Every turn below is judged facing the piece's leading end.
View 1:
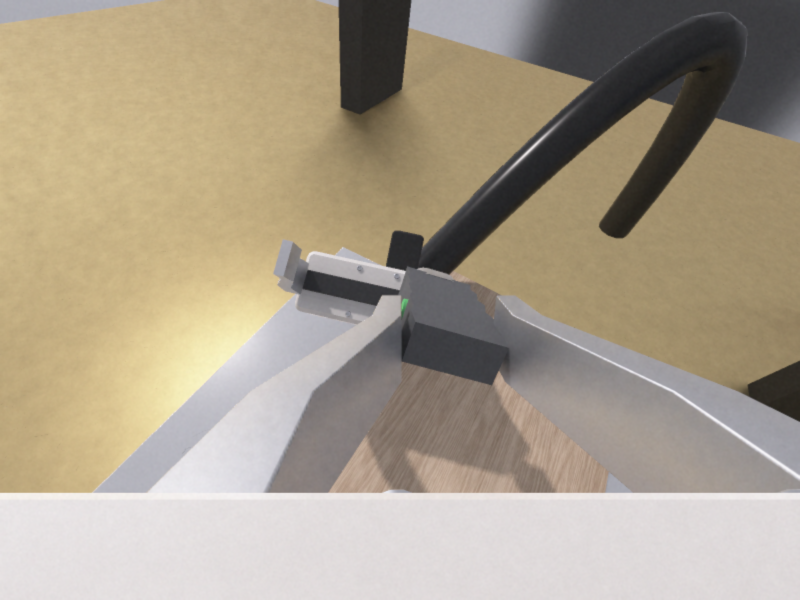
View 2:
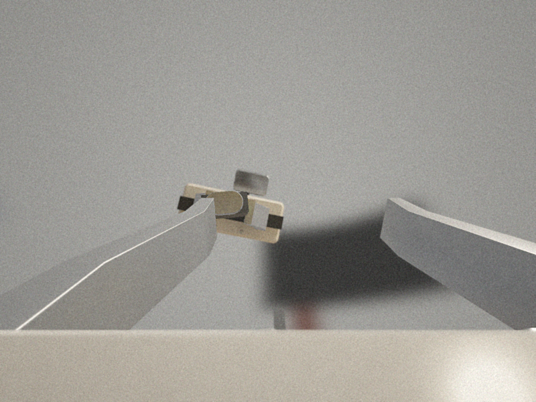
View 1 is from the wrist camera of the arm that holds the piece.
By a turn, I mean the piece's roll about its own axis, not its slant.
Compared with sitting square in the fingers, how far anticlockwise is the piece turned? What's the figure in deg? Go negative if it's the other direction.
+16.7
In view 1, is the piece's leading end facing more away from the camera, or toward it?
Away
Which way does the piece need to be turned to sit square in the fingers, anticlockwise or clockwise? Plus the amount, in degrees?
Clockwise, 16.7 degrees
